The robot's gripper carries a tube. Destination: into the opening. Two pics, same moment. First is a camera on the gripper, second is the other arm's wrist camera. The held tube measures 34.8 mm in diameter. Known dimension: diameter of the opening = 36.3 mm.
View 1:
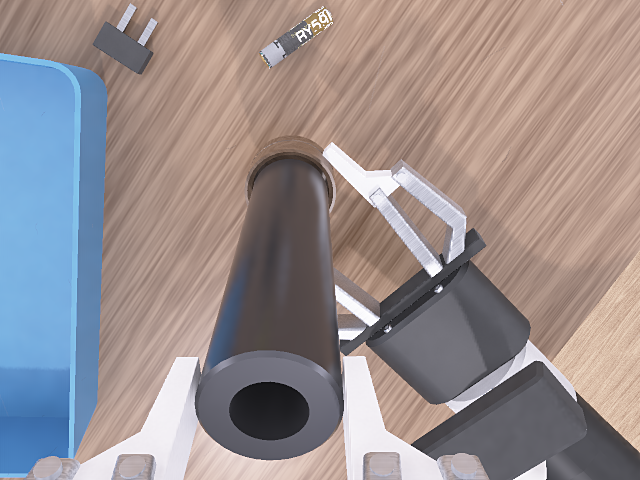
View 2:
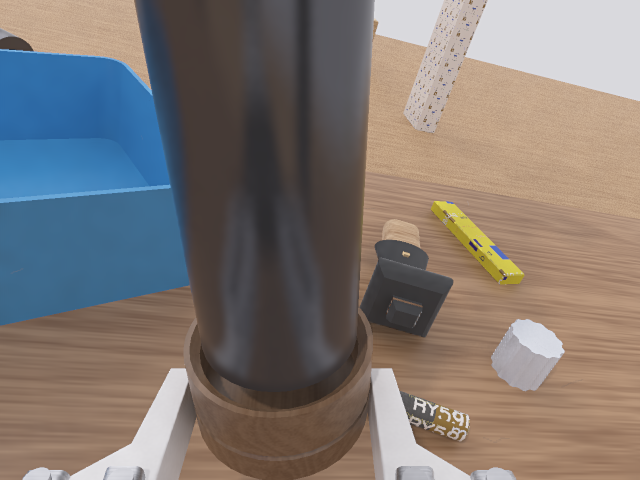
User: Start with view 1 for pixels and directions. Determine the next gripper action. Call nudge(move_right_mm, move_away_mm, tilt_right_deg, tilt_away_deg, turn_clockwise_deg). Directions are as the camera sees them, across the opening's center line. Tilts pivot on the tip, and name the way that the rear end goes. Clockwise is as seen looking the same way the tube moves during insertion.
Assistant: nudge(-0.1, 0.2, 0, 0, 0)
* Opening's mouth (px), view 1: [290, 193]
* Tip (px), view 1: [290, 194]
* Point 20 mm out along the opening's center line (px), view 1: [288, 210]
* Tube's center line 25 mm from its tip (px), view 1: [288, 217]
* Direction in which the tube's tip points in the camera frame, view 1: [-0.02, -0.46, 0.89]
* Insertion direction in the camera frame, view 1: [-0.02, -0.46, 0.89]
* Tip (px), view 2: [279, 328]
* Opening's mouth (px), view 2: [279, 337]
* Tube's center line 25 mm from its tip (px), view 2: [273, 237]
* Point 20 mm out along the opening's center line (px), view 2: [274, 268]
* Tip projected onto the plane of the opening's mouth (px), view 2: [280, 336]
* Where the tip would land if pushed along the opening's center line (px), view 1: [290, 192]
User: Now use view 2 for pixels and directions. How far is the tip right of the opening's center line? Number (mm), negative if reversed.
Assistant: +0.2
